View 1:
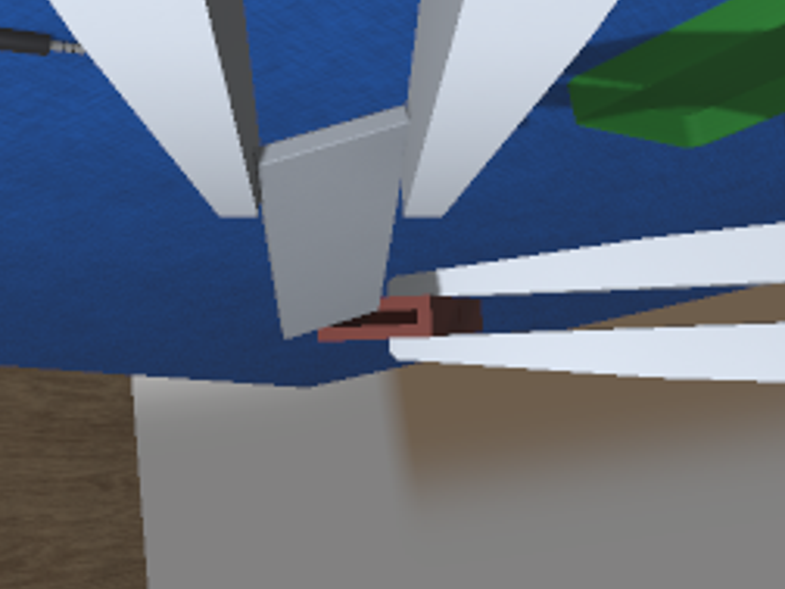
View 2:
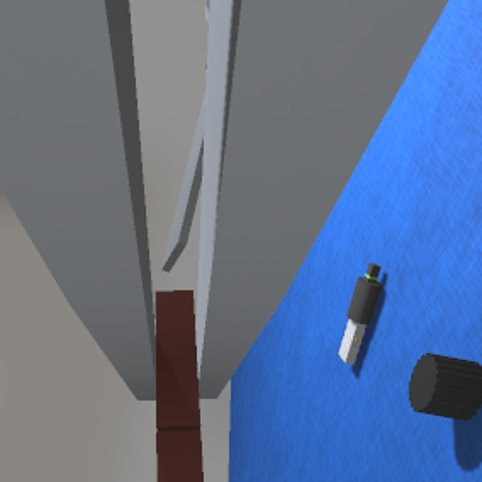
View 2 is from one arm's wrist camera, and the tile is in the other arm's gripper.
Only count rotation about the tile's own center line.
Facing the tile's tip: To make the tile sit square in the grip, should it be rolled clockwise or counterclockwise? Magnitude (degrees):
counterclockwise, 18 deg

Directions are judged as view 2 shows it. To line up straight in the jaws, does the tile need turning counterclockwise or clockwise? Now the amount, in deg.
counterclockwise, 18 deg

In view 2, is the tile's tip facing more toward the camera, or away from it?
toward

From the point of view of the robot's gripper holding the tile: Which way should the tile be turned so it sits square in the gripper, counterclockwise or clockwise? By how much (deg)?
clockwise, 18 deg

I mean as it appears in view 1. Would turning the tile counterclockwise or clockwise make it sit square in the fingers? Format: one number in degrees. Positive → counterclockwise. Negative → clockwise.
-18
